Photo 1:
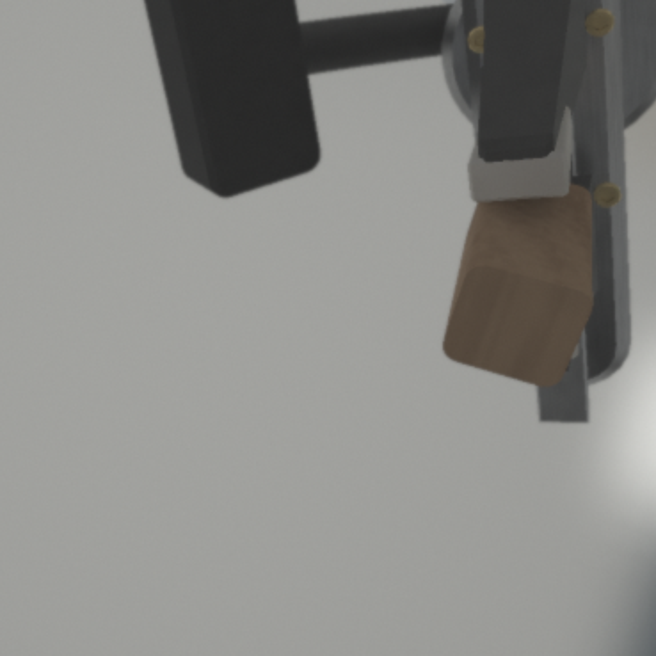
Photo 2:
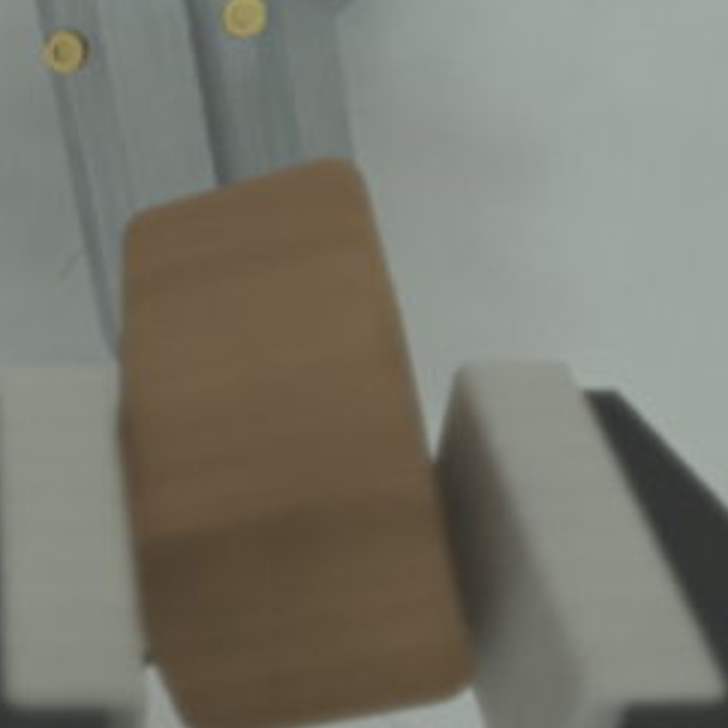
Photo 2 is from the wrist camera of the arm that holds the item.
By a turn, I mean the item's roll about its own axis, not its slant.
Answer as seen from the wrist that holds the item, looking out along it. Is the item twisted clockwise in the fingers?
no
